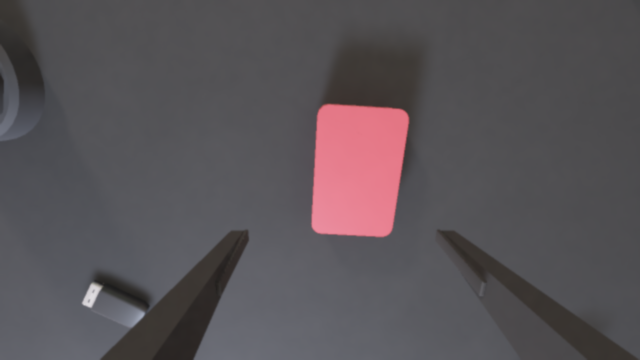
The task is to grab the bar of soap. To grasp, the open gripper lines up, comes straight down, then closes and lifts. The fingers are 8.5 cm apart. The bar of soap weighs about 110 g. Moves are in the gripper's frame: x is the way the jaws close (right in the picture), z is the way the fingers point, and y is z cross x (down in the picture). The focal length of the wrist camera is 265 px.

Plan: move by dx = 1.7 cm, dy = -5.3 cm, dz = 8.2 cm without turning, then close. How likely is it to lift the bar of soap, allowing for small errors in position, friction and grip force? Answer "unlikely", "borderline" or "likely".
borderline

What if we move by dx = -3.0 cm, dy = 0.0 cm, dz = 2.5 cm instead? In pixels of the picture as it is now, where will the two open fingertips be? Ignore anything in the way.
(206, 211) and (362, 212)

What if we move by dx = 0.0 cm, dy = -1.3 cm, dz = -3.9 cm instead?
(211, 260) and (495, 261)

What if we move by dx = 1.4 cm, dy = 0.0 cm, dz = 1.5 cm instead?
(284, 219) and (451, 220)

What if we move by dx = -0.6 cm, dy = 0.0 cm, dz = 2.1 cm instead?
(247, 215) and (406, 215)

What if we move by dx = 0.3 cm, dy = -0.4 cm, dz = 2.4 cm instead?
(265, 206) and (423, 206)

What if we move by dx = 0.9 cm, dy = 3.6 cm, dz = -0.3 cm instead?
(271, 303) and (446, 303)

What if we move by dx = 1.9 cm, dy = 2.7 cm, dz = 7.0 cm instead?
(301, 220) and (416, 220)

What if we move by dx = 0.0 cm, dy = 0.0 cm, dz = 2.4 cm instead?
(260, 212) and (416, 212)
